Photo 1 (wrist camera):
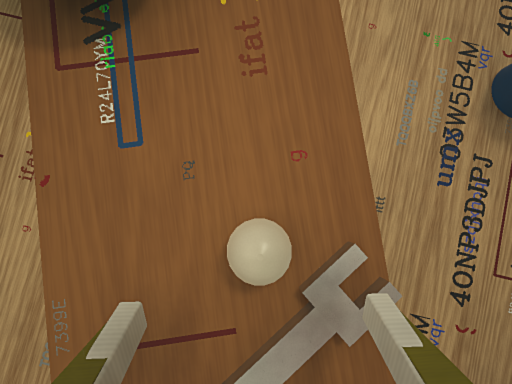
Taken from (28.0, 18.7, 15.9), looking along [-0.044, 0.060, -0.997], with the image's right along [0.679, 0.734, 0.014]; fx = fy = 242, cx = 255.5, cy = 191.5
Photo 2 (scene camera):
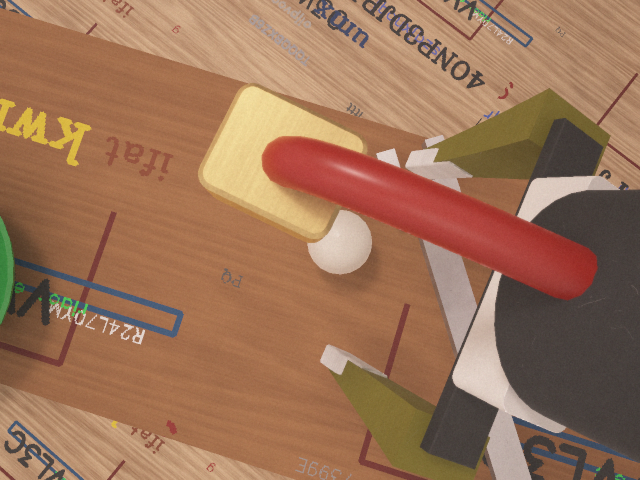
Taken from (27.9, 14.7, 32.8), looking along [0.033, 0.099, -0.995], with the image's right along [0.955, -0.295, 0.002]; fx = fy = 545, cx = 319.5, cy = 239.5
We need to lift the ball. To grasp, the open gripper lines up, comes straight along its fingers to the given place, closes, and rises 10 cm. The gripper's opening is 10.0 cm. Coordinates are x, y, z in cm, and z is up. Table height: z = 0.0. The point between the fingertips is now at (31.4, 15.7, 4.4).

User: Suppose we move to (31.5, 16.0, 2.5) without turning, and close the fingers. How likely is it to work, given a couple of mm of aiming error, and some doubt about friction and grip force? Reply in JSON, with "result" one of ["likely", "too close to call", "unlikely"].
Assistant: {"result": "unlikely"}
